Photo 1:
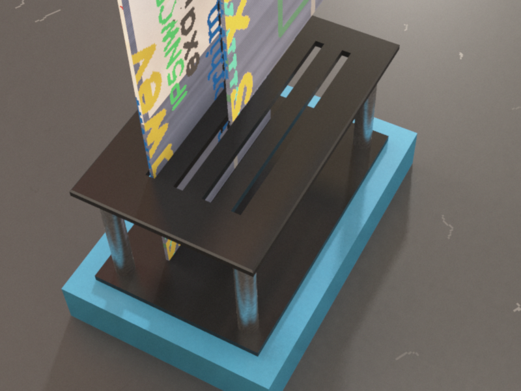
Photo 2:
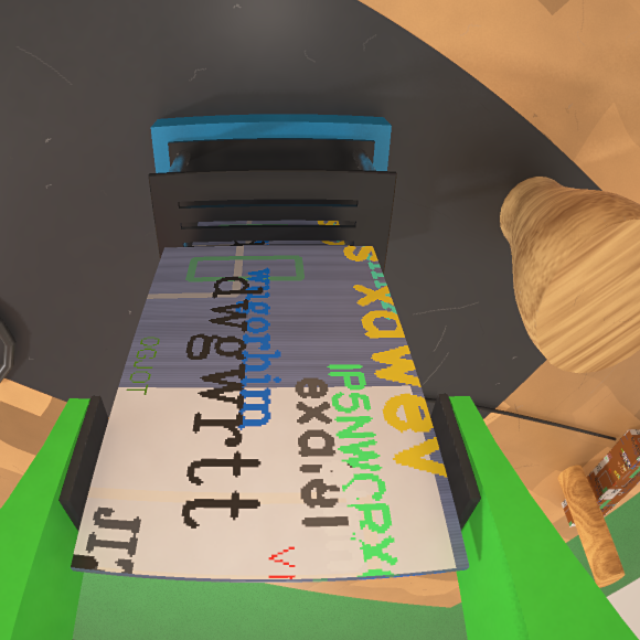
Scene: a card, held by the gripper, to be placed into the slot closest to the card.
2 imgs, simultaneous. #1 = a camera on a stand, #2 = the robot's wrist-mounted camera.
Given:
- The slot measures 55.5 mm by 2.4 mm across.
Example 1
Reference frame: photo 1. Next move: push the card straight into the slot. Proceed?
Yes. It's lined up and straight, so guide it straight in.
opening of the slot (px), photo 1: (294, 126)
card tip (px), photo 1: (295, 35)
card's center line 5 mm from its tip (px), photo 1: (295, 16)
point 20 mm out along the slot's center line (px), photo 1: (295, 64)
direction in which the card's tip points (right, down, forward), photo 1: [0.03, 0.62, 0.79]
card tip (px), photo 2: (268, 246)
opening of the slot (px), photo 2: (268, 202)
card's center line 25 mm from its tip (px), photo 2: (269, 302)
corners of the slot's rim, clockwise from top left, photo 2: (177, 201), (358, 200), (357, 207), (178, 208)
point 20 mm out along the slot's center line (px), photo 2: (268, 232)
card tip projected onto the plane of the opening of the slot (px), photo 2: (268, 202)
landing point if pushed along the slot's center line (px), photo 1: (294, 126)
